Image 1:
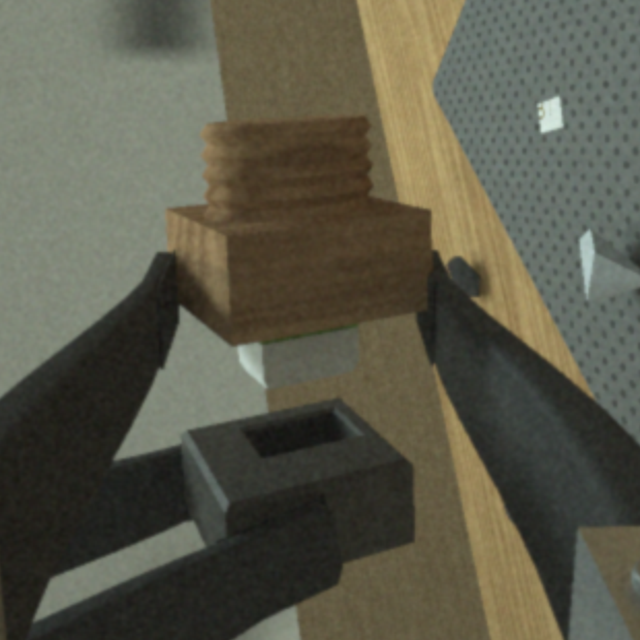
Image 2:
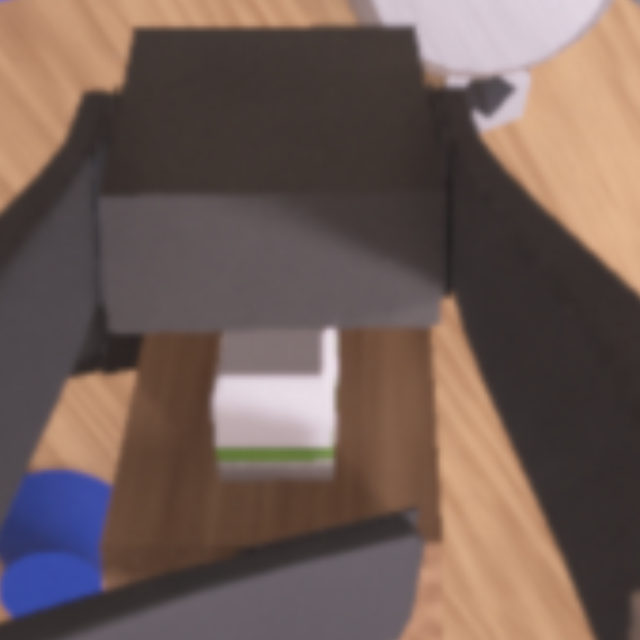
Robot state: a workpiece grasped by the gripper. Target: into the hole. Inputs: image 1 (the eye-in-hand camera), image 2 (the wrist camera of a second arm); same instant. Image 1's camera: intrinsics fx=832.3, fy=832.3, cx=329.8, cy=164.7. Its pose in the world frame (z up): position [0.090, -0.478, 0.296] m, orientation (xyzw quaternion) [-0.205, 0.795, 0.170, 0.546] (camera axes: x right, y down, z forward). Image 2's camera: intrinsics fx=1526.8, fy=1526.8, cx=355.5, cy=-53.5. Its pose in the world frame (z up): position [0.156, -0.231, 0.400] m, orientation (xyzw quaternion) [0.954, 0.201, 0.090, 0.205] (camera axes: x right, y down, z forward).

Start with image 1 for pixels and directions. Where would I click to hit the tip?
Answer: (299, 371)
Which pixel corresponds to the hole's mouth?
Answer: (300, 431)
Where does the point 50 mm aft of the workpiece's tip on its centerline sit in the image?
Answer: (287, 144)
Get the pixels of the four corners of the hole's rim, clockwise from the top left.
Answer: (242, 428), (333, 408), (359, 433), (263, 456)
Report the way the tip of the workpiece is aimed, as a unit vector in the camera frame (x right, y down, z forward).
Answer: [0.04, 0.99, 0.10]
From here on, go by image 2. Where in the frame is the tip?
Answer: (275, 326)
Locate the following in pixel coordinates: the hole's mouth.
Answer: (312, 214)
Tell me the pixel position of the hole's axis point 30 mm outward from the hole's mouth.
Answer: (312, 403)
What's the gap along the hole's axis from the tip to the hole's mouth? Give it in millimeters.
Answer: 16.2 mm
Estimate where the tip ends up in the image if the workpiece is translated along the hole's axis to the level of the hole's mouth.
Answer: (274, 221)
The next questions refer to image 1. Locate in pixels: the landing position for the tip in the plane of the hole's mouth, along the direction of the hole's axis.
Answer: (302, 441)
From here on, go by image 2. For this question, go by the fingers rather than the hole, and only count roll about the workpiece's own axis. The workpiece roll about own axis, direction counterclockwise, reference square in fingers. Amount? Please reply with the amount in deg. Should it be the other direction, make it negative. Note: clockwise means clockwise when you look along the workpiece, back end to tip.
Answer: 24
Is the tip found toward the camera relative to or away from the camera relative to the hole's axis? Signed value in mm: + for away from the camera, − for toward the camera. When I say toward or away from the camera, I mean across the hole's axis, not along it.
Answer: -1.4
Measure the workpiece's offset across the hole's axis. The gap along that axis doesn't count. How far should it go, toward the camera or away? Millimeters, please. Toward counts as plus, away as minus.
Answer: -1.4 mm
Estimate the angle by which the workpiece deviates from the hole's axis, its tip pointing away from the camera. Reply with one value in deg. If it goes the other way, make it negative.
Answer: -1
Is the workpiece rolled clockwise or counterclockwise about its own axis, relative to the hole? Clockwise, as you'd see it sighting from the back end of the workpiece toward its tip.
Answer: counterclockwise
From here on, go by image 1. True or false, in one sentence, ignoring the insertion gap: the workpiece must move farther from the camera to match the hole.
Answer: True, it must move farther from the camera.
